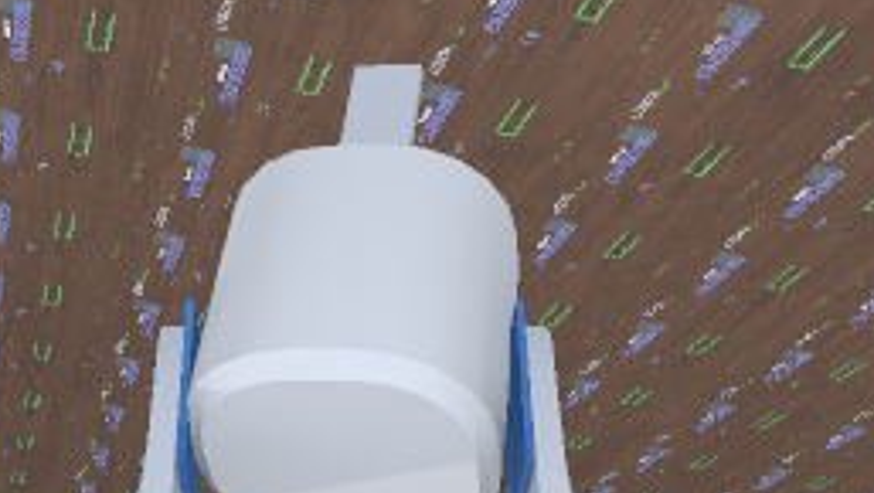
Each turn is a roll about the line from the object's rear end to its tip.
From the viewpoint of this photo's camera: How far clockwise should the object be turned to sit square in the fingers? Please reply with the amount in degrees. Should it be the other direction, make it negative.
9
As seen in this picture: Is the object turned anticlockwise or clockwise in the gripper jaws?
Anticlockwise
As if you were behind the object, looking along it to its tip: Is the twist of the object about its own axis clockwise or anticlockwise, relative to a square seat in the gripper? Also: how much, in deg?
9 degrees anticlockwise
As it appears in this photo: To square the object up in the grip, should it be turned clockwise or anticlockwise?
Clockwise
